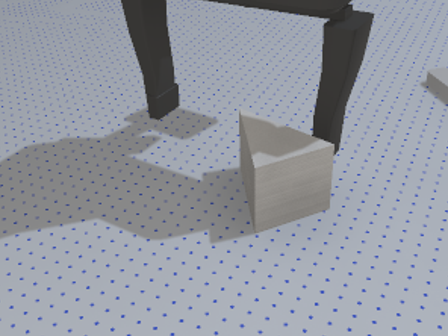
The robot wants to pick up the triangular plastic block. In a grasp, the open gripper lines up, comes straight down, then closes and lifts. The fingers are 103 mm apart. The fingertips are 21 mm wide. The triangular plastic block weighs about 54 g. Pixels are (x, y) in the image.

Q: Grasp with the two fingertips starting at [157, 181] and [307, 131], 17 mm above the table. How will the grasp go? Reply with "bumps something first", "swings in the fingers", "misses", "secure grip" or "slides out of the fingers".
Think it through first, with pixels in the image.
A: Way in: clear.
The fingers overlap it by 25 mm from their tips.
Width at the pads: 14 mm
Once gripped, the pads press on it about 20° from head-on.
Weight: about 54 g
Center of mass: [274, 170], 30 mm horizontally from the middle of where it's gripped
The pads can hold that.
Answer: secure grip
